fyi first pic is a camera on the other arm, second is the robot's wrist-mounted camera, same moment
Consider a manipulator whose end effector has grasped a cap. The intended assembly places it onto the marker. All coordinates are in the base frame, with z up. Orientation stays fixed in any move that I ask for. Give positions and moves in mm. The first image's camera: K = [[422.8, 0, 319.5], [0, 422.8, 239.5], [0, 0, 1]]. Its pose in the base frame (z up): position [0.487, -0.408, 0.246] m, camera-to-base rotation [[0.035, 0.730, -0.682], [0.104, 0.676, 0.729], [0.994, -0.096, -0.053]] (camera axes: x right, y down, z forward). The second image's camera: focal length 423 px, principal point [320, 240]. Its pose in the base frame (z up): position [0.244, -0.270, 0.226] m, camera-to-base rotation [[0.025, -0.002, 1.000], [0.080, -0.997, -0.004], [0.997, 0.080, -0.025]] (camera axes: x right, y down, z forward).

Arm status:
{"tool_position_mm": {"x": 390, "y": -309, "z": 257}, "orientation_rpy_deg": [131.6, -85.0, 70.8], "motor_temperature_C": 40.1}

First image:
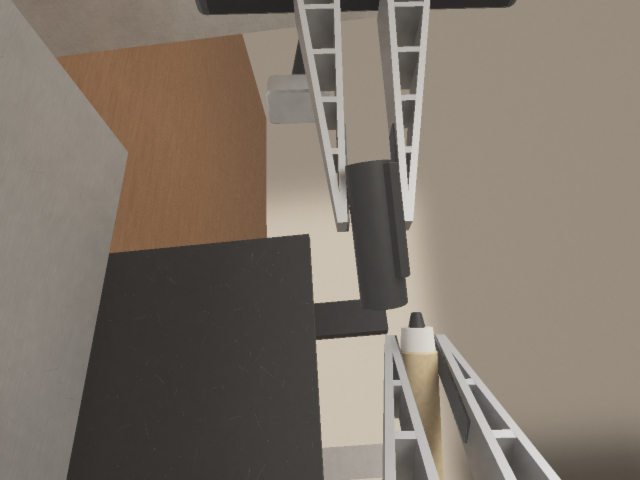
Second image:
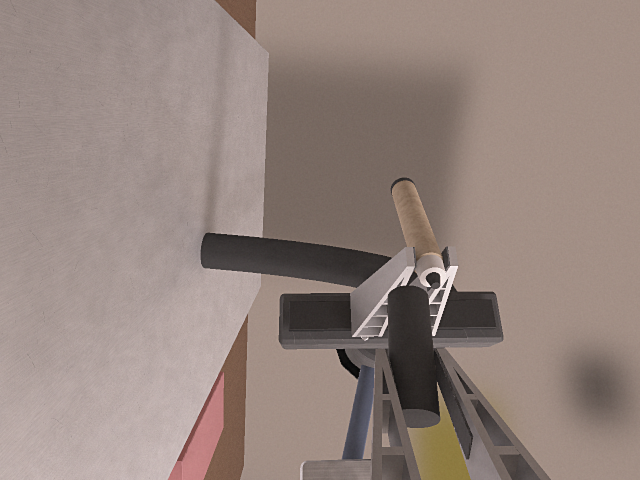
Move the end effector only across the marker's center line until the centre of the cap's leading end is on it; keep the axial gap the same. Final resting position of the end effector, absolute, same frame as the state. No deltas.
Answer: {"x": 389, "y": -306, "z": 268}
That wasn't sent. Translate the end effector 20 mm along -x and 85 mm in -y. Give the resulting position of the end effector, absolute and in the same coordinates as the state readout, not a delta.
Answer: {"x": 370, "y": -394, "z": 257}
